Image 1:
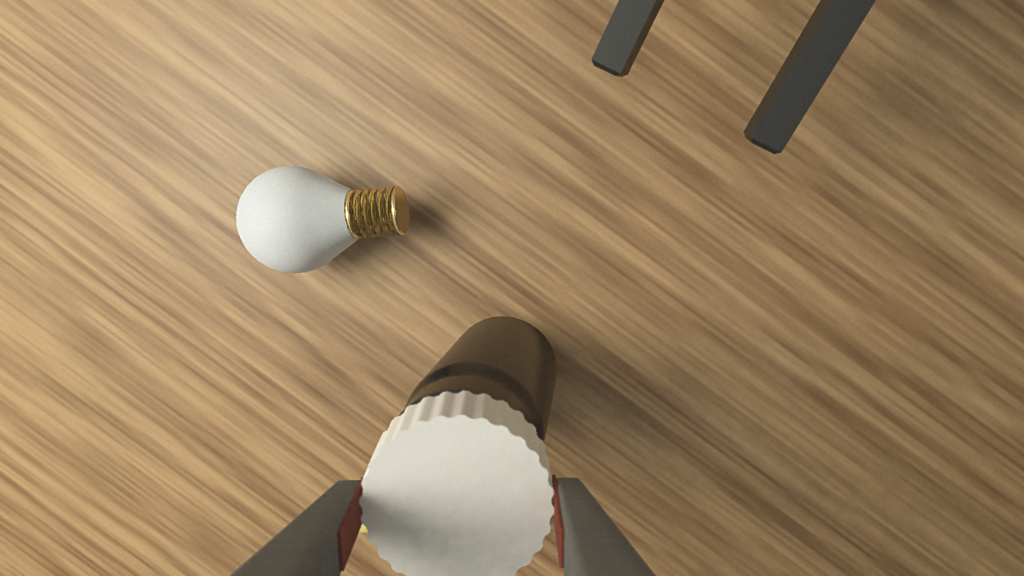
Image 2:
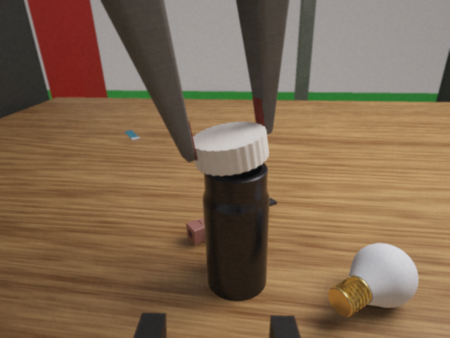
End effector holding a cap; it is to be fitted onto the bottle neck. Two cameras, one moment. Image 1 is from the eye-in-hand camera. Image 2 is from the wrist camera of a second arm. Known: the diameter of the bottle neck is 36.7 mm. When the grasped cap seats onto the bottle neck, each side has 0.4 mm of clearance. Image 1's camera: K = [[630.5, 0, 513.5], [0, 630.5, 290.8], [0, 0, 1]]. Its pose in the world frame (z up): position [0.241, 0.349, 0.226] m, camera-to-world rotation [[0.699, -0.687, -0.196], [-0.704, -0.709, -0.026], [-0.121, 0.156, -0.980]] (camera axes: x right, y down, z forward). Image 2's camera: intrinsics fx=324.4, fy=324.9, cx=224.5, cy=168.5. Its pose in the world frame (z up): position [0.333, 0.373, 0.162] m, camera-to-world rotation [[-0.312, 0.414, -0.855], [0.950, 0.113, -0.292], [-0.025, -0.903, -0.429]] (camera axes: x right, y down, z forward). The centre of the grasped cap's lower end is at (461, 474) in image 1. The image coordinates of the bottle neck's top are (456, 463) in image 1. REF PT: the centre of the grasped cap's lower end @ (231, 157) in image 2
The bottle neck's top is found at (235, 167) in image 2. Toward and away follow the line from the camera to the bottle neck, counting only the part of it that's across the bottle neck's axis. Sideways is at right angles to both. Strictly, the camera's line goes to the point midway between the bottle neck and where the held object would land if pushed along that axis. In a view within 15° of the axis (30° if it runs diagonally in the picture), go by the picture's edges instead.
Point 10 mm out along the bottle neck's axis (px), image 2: (235, 150)
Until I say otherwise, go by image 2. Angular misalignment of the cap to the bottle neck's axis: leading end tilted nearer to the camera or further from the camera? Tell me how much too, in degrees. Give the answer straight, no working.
1.1° further
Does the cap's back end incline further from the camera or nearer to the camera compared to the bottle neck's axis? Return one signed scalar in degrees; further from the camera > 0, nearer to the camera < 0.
-1.1
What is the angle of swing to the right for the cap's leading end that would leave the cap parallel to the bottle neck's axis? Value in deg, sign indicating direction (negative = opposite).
-8.1
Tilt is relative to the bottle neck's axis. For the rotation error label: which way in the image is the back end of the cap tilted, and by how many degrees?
Left, 8.1°
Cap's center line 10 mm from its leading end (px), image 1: (458, 496)
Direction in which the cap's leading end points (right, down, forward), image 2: [0.17, 0.88, 0.44]
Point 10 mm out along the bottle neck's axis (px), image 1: (447, 481)
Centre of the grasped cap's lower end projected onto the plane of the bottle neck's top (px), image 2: (231, 168)
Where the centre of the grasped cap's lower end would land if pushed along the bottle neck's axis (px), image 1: (466, 462)
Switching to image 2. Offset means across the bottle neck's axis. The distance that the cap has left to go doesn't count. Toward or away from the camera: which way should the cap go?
Away from the camera
